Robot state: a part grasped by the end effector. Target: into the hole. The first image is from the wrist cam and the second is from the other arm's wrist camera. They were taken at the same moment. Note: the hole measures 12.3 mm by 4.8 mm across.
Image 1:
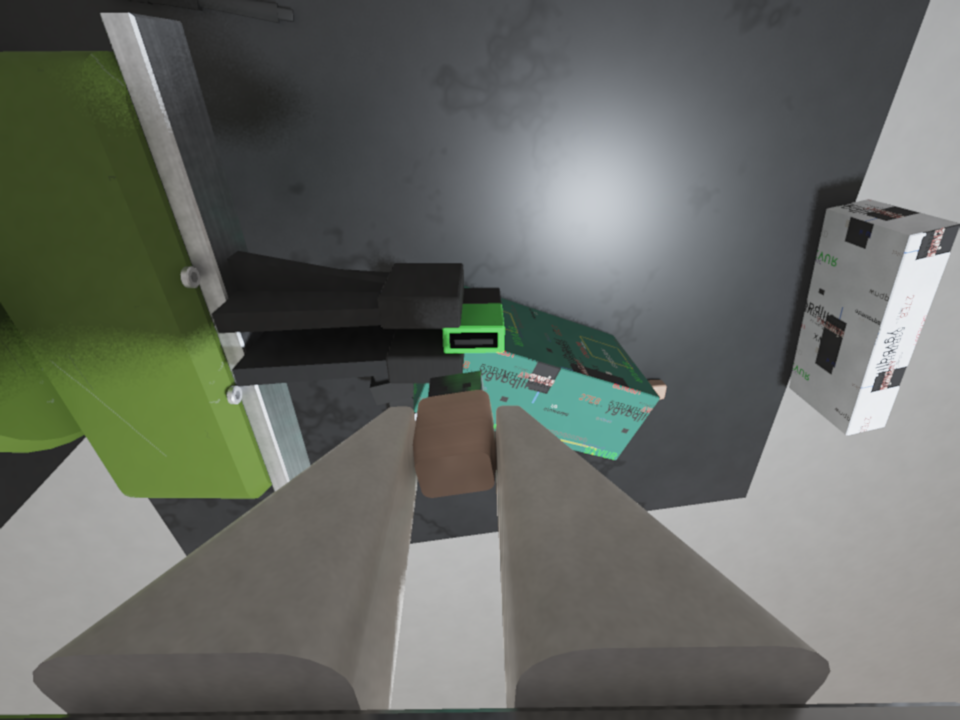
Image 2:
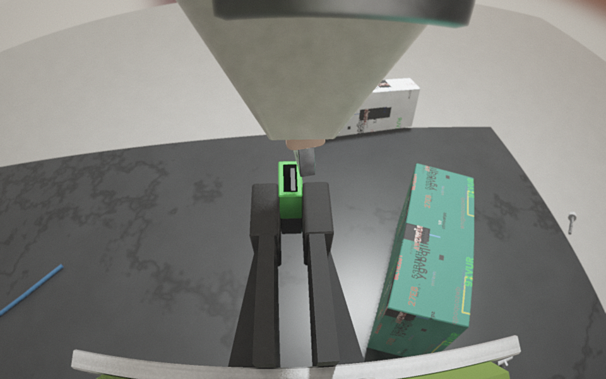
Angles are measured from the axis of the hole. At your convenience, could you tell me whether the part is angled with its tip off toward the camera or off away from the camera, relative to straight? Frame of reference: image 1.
Away
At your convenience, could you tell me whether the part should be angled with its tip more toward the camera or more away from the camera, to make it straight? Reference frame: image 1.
Toward
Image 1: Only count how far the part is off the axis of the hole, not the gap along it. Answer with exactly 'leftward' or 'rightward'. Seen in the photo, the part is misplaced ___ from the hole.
leftward
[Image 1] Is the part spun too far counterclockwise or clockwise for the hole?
Counterclockwise
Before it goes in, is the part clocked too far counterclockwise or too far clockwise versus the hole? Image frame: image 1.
counterclockwise
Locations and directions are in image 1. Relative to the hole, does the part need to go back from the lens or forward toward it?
Forward toward the lens, 4.4 mm.
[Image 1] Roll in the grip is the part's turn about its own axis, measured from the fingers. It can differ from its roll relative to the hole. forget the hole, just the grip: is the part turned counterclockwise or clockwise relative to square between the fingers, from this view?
counterclockwise
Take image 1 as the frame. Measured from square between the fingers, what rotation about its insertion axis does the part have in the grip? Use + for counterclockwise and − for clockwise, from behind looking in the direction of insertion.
9°
